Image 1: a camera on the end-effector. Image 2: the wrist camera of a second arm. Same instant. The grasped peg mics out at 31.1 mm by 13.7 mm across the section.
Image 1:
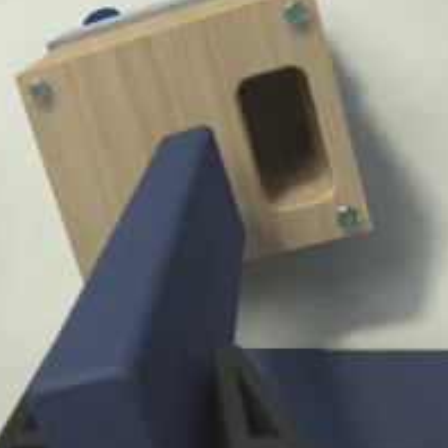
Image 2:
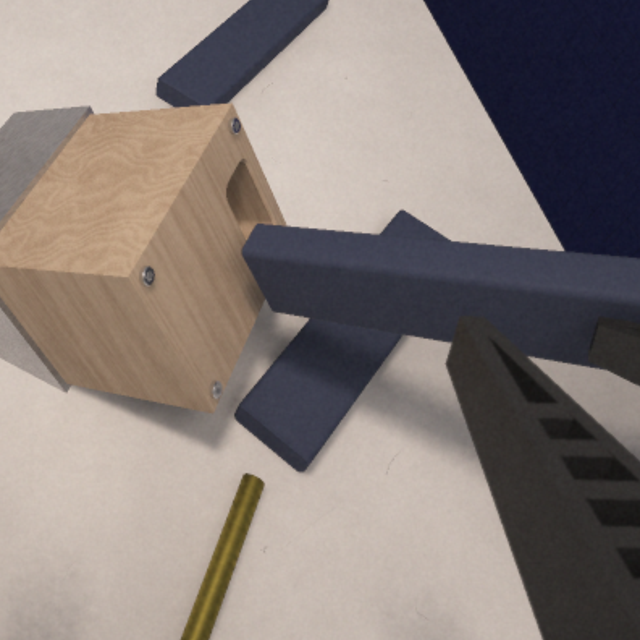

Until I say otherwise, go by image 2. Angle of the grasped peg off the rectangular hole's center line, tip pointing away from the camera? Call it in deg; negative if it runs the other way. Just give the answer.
+3
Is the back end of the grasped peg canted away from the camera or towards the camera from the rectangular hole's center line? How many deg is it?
towards, 3°
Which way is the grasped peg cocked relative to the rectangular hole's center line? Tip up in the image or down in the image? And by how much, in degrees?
up, 3°
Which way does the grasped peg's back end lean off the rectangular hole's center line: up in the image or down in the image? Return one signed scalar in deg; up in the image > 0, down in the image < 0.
-3
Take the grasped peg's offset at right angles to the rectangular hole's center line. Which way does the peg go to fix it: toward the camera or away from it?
Away from the camera, 13 mm.
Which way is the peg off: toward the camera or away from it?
Toward the camera, 13 mm.
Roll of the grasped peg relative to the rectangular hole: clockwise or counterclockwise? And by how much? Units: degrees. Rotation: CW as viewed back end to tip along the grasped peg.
counterclockwise, 2°
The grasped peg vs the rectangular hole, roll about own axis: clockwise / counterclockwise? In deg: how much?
counterclockwise, 2°
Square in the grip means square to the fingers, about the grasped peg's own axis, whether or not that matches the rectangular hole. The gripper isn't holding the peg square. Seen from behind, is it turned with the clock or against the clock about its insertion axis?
It's turned against the clock.
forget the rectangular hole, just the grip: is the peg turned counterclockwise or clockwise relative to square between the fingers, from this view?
counterclockwise
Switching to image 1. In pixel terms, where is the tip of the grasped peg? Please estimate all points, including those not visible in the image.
(203, 187)
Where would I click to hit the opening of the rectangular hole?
(286, 140)
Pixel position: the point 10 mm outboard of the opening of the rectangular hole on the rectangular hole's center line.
(289, 148)
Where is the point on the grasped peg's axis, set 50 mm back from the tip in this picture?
(182, 261)
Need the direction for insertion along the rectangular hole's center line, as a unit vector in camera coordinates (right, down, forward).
[0.14, -0.28, 0.95]
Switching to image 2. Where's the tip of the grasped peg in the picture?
(263, 268)
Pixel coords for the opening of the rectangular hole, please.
(252, 211)
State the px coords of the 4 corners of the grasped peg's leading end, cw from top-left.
(255, 224), (285, 283), (271, 310), (240, 251)
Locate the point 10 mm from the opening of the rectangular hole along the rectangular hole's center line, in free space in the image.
(278, 211)
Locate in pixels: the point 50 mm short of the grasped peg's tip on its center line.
(415, 288)
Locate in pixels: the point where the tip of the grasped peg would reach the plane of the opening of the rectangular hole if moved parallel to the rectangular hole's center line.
(231, 266)
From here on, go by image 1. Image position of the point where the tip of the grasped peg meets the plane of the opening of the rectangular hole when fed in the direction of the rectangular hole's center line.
(203, 175)
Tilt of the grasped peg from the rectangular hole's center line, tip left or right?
right
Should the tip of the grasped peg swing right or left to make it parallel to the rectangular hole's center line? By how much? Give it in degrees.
left, 4°
